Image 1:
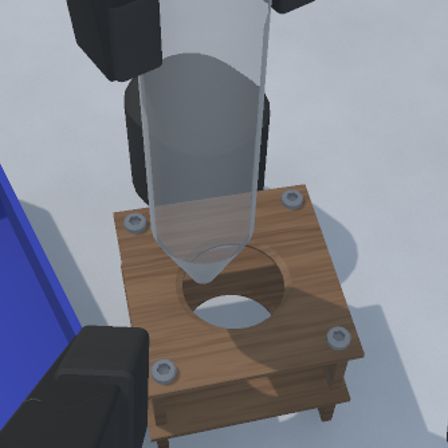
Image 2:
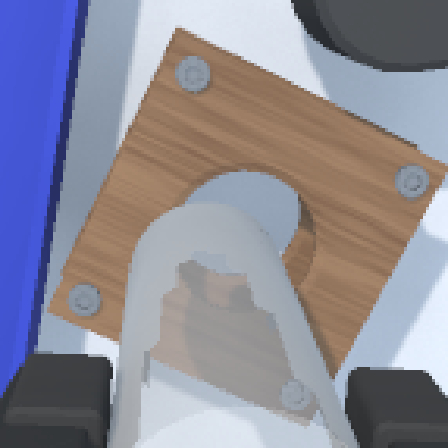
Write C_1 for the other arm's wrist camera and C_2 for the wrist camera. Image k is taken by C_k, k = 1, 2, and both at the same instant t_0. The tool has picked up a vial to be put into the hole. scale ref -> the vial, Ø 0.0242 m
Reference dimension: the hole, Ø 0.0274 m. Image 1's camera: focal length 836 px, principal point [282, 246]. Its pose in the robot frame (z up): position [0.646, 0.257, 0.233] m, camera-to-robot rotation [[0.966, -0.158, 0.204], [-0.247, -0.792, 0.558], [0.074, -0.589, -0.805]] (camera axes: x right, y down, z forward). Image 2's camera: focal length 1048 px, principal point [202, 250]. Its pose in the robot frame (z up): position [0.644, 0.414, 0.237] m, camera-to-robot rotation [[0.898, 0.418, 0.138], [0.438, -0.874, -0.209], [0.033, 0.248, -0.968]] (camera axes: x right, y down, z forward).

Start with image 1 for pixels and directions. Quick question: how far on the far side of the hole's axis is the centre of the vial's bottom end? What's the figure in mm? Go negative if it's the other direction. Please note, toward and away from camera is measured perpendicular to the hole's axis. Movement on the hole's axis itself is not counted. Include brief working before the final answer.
Image 1: leading end at [203, 273], hole at [233, 282]
Image 2: leading end at [201, 243], hole at [244, 244]
Let g be the gap along the axis, d the offset away from image 1's camera, and s the offset to the right in image 1
s ≈ -8.0 mm
In image 1 it looks 1.9 mm out along the axis: 0.55 g + 0.83 d + 0.03 s = 1.9
In image 2 it looks -2.3 mm out along the axis: 0.25 g - 0.55 d + 0.8 s = -2.3
Solving: g = 9.0 mm, d = -3.4 mm
Final answer: -3.4
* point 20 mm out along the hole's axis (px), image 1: [236, 237]
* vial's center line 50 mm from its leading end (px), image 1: [202, 138]
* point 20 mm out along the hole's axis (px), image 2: [252, 272]
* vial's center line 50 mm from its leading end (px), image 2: [213, 334]
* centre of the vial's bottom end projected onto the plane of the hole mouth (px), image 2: [199, 231]
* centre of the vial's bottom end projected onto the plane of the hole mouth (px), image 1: [203, 292]
